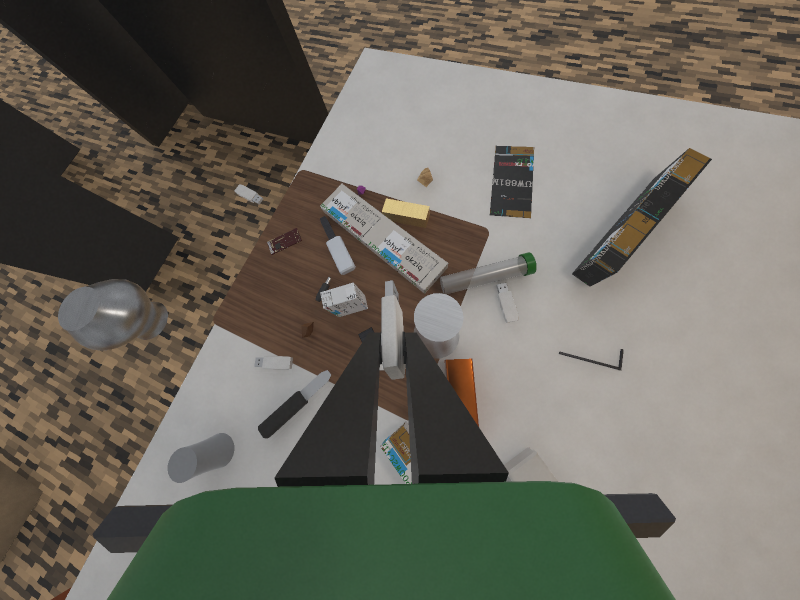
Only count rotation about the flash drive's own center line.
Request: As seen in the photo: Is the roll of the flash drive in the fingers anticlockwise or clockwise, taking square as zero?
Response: anticlockwise
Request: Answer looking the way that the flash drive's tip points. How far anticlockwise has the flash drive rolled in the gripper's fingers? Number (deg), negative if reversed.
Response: 15
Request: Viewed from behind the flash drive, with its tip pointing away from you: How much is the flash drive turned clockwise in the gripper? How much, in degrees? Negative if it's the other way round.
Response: -15
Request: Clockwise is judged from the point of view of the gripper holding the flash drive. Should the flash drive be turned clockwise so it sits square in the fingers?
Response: yes
